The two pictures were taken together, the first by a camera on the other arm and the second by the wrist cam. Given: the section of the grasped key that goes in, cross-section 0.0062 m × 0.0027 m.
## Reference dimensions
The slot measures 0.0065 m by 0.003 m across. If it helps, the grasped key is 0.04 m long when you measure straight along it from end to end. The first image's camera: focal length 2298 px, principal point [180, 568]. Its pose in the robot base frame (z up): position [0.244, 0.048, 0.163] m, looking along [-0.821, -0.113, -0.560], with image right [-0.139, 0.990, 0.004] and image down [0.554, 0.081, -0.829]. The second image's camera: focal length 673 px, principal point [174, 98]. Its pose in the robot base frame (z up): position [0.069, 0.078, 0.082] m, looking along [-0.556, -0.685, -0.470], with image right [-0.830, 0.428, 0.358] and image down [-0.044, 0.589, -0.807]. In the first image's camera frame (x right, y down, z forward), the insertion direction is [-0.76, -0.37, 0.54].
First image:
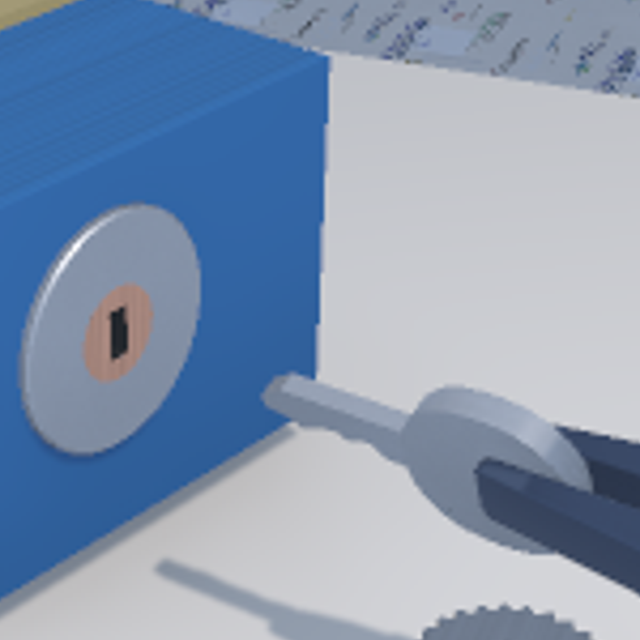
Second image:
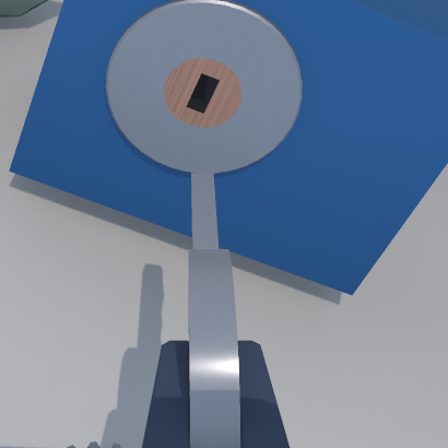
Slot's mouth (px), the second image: [202, 93]
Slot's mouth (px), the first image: [118, 333]
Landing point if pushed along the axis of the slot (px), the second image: [209, 97]
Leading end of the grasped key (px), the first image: [269, 391]
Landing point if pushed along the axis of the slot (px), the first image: [125, 331]
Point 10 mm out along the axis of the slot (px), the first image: [182, 360]
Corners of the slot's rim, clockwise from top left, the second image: [201, 73], [219, 80], [203, 113], [186, 106]
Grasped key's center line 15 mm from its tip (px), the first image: [382, 431]
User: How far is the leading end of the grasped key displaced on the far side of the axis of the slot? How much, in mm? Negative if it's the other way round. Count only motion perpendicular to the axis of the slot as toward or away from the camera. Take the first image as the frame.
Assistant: 1
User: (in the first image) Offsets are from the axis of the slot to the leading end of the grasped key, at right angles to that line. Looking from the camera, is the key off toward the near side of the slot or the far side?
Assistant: Far side
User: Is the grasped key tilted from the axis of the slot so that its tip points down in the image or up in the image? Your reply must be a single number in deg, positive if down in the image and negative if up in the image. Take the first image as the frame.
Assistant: 3
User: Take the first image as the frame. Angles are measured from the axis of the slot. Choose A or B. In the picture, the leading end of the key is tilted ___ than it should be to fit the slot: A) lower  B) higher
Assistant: A
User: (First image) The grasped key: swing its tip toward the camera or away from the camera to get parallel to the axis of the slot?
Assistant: Away
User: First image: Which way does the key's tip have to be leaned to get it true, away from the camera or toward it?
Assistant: Away
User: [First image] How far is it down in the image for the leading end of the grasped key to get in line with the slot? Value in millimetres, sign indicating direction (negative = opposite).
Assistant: 0
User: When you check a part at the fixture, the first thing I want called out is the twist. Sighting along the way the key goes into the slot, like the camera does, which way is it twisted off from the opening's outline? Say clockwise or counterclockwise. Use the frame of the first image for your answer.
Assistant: counterclockwise
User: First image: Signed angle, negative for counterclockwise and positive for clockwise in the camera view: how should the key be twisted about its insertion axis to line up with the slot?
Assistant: 22°
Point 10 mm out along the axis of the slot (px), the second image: [199, 126]
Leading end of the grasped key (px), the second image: [201, 178]
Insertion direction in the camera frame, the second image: [0.09, -0.47, 0.88]
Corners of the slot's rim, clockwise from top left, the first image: [109, 313], [126, 304], [127, 352], [110, 361]
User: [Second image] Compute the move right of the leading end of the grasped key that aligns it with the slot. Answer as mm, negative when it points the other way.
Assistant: -1
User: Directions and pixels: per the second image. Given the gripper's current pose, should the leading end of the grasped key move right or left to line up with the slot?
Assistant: Left
